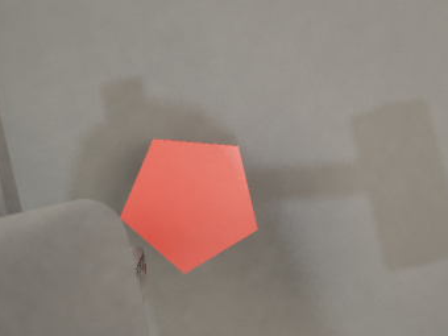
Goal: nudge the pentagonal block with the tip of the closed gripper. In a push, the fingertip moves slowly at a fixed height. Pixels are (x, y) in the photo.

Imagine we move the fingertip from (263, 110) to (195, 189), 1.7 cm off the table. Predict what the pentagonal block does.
It slides along with almost no turn.
